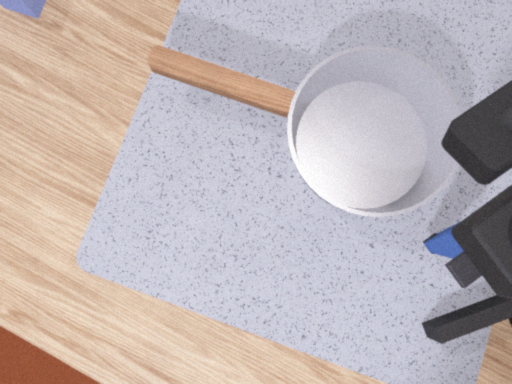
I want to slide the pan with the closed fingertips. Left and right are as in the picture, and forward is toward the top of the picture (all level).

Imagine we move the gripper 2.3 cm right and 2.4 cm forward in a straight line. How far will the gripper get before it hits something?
All the way
